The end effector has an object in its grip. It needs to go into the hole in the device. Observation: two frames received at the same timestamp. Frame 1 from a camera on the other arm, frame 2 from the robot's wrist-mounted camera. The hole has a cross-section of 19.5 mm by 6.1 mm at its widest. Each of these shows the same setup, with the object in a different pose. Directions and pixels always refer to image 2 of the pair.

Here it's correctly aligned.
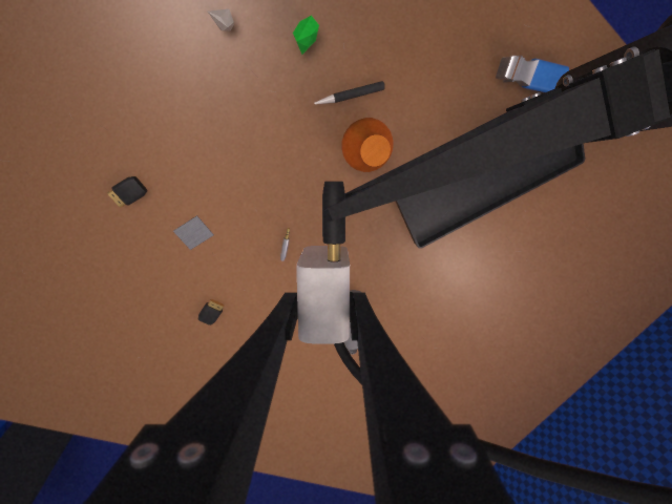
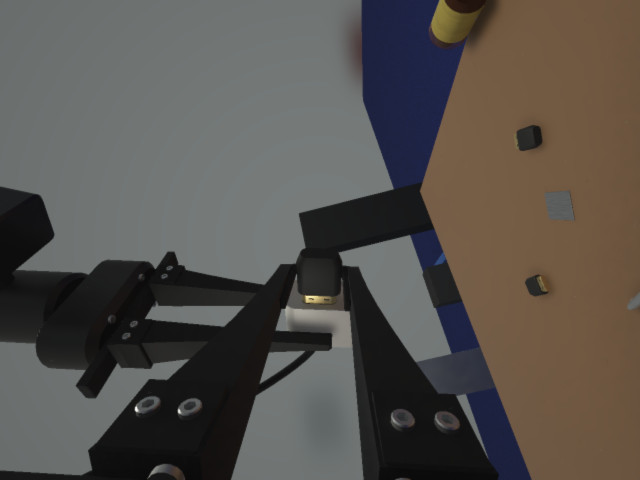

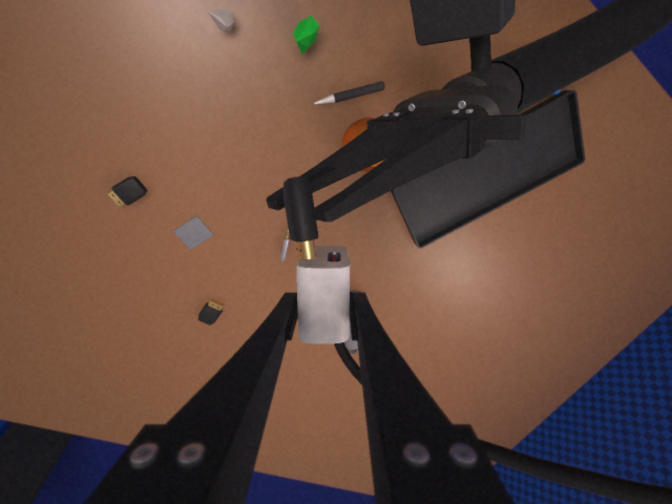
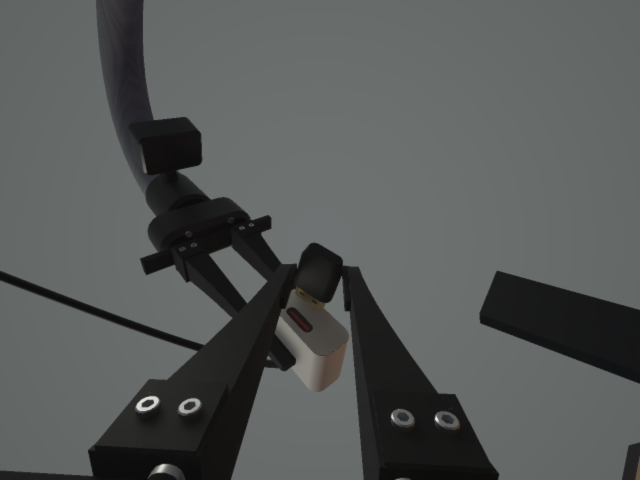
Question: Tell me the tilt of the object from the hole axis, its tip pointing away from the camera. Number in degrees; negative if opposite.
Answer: -1

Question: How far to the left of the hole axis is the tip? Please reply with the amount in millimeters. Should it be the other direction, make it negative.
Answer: -5

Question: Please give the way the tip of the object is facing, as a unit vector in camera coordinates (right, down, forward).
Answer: [-0.25, 0.79, 0.56]

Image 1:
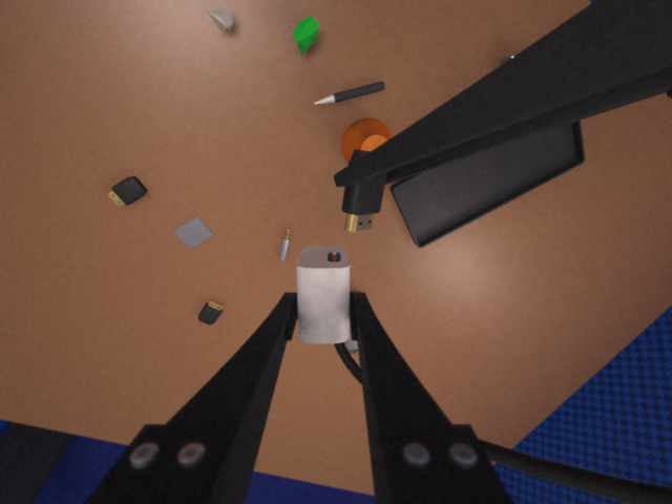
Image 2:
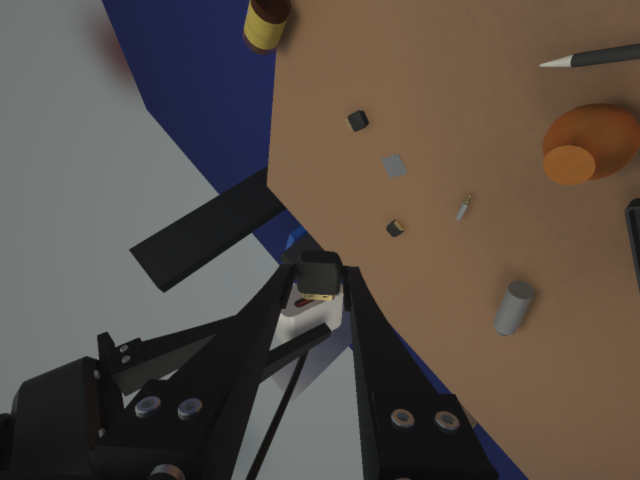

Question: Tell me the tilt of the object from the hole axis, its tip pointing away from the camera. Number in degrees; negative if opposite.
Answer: 9

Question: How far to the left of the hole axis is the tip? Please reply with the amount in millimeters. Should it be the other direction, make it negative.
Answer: -6

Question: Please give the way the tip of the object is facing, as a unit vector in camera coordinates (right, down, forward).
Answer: [-0.03, 0.70, 0.72]

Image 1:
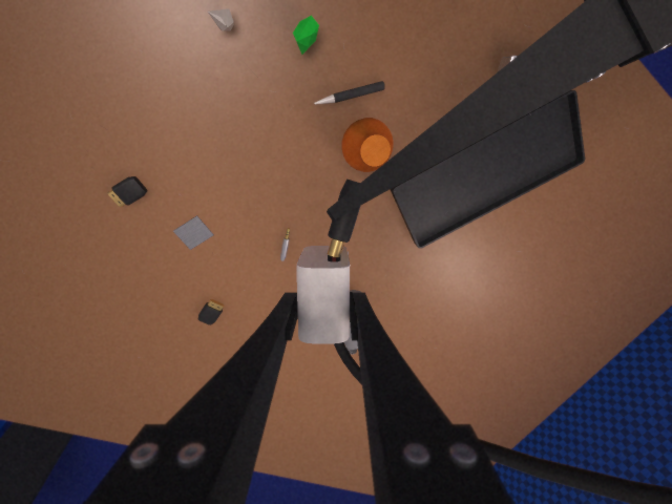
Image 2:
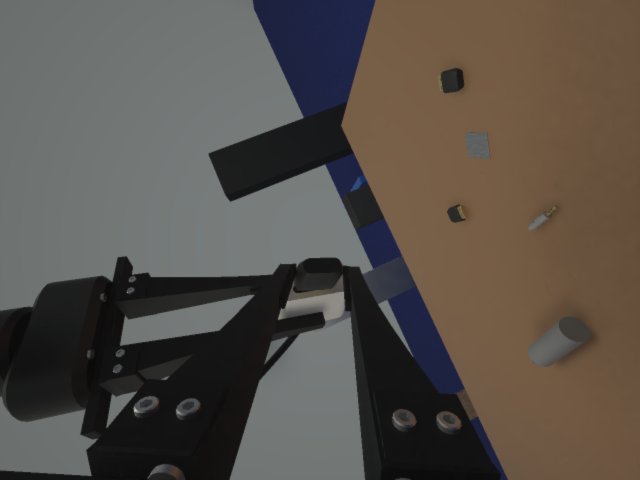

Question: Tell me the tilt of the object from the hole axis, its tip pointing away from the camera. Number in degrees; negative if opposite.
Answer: 15

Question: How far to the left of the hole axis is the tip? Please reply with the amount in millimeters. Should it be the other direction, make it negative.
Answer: -2

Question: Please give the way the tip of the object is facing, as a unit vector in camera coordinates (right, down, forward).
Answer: [-0.15, 0.42, 0.89]

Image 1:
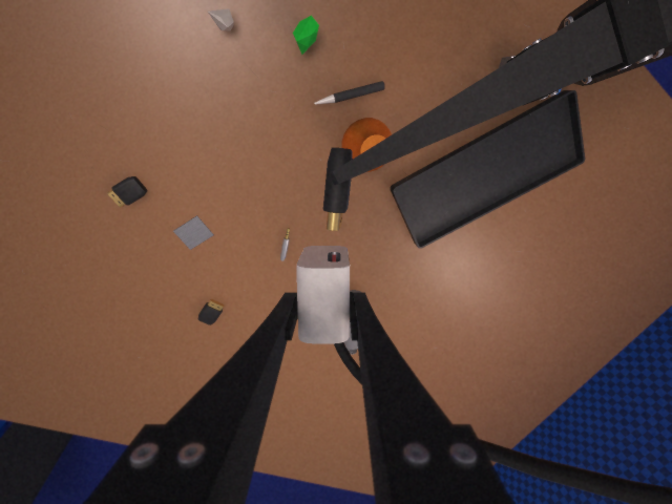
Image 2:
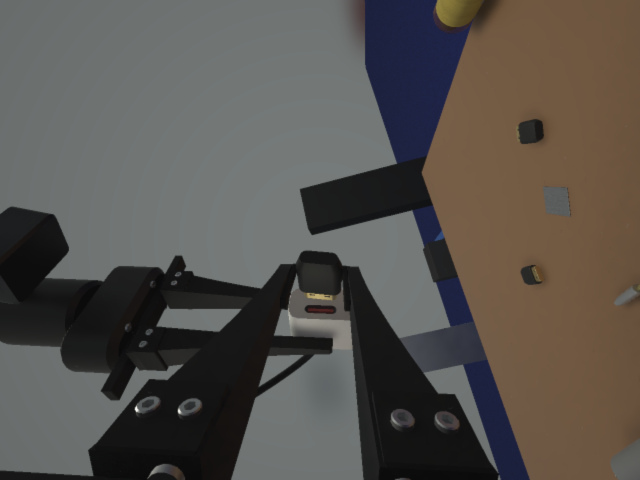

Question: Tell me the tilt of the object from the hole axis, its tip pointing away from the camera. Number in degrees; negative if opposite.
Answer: 6

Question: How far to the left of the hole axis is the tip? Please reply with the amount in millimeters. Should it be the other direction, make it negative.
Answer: 0

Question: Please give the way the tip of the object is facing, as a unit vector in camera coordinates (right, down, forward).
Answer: [0.03, 0.67, 0.74]

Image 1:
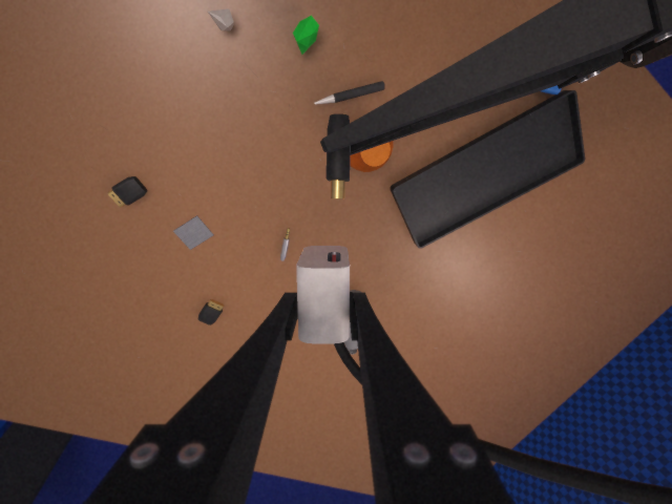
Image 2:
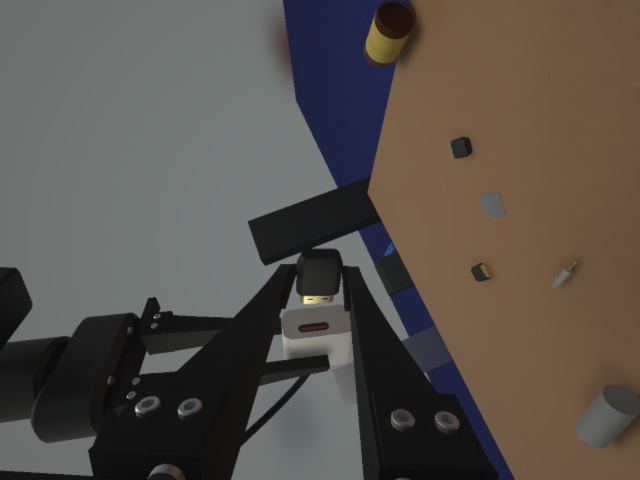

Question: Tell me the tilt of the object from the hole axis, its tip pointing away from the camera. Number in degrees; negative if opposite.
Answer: 1

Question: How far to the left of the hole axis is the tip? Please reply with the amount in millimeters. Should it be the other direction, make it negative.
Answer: -2

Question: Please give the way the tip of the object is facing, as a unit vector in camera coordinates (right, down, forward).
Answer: [-0.07, 0.79, 0.61]
